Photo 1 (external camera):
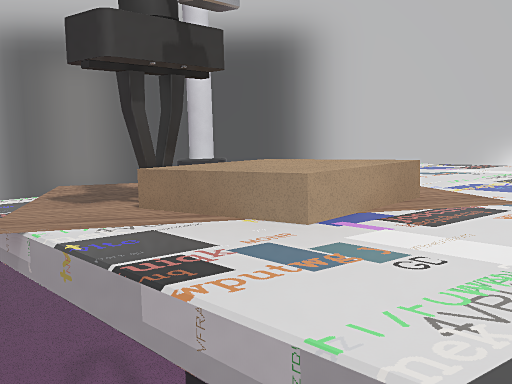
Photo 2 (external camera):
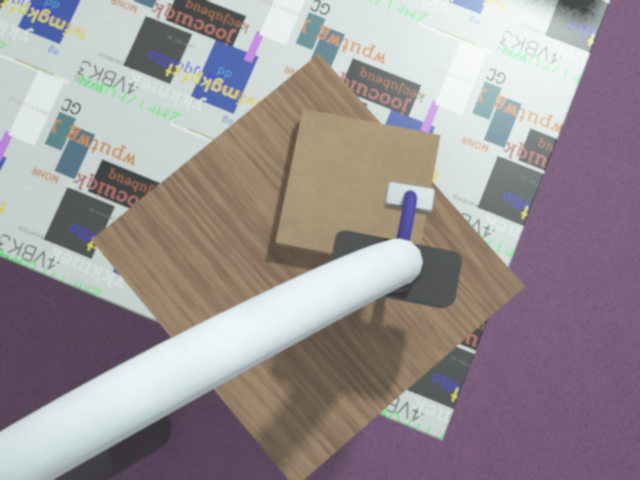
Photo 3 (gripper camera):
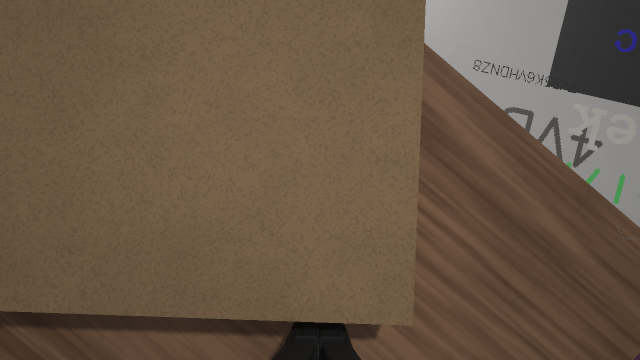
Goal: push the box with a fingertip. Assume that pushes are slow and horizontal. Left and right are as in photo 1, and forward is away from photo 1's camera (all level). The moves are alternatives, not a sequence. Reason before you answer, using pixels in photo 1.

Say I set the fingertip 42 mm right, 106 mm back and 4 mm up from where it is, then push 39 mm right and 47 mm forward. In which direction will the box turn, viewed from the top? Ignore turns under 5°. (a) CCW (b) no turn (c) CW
Center of mass: [282, 183]
Path: [189, 200] to [248, 192]
The line of the push goes through the center of mass.
That leaves almost no lever to turn it.
Answer: b

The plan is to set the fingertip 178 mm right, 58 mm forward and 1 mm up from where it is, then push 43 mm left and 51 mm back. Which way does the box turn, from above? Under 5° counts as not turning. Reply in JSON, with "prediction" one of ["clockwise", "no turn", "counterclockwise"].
Center of mass: [282, 183]
Path: [348, 180] to [310, 185]
The line of the push goes through the center of mass.
That leaves almost no lever to turn it.
Answer: {"prediction": "no turn"}

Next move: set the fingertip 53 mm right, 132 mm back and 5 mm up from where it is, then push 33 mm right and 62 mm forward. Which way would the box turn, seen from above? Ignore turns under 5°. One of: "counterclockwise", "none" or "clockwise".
Center of mass: [282, 183]
Path: [202, 203] to [254, 191]
Looking along the push, its line passes 1 mm right of the center of mass.
That leaves almost no lever to turn it.
Answer: none

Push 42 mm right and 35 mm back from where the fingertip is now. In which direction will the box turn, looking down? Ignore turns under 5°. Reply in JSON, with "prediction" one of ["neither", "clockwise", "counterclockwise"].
Center of mass: [282, 183]
Path: [156, 192] to [200, 195]
Looking along the push, its line passes 51 mm right of the center of mass.
Pushing on the right turns it counterclockwise.
Answer: {"prediction": "counterclockwise"}

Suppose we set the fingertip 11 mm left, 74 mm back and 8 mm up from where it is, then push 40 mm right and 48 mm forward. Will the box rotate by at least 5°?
Center of mass: [282, 183]
Path: [124, 191] to [186, 184]
Looking along the push, its line passes 61 mm left of the center of mass.
Pushing on the left turns it clockwise.
Answer: Yes

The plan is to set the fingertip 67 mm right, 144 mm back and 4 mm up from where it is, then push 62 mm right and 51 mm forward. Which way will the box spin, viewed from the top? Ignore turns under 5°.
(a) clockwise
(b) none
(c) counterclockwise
Center of mass: [282, 183]
Path: [223, 207] to [314, 195]
Looking along the push, its line passes 65 mm right of the center of mass.
Pushing on the right turns it counterclockwise.
Answer: c

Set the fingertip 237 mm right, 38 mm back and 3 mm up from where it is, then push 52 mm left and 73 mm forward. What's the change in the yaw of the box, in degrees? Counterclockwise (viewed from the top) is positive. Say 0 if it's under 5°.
Center of mass: [282, 183]
Path: [441, 185] to [359, 180]
Looking along the push, its line passes 95 mm right of the center of mass.
Pushing on the right turns it counterclockwise.
Answer: 27

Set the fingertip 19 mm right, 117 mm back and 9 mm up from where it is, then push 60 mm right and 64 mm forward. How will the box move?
Center of mass: [282, 183]
Path: [153, 196] to [245, 185]
Looking along the push, its line passes 3 mm left of the center of mass.
That leaves almost no lever to turn it.
Answer: It slides along with almost no turn.
